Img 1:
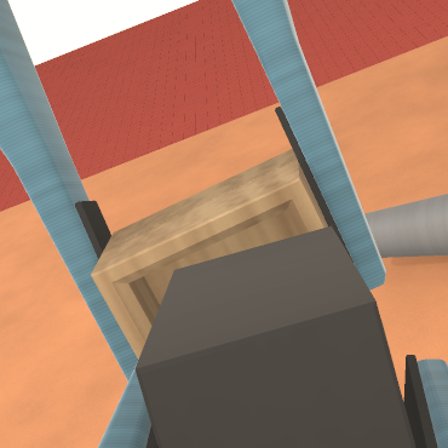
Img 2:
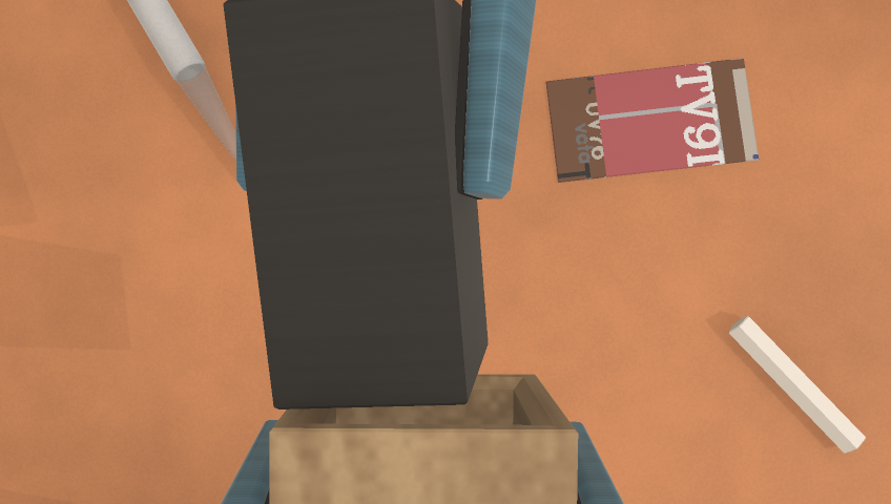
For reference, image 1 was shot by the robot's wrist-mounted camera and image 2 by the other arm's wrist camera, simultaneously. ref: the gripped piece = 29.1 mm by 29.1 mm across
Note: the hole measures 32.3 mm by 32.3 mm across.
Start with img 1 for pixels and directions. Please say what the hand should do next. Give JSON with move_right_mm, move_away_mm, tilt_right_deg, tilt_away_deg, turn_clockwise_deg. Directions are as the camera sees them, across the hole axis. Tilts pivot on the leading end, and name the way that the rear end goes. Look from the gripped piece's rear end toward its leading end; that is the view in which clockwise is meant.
{"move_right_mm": -5.3, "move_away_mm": 2.0, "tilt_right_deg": -1, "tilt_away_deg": 9, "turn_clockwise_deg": -10}
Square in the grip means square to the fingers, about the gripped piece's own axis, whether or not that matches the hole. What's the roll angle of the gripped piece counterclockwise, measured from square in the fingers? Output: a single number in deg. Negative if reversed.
15.5
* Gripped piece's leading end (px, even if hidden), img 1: (274, 324)
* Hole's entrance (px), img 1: (245, 325)
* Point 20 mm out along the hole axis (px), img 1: (241, 376)
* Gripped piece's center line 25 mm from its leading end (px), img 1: (279, 365)
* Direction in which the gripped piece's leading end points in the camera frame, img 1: [-0.04, -0.08, 1.00]
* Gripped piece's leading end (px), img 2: (390, 375)
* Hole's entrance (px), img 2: (425, 396)
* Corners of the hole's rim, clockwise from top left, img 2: (336, 377), (513, 378), (537, 421), (310, 420)
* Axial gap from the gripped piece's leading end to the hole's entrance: 3.2 mm
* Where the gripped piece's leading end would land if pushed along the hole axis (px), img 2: (390, 395)
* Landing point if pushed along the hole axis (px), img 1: (274, 316)
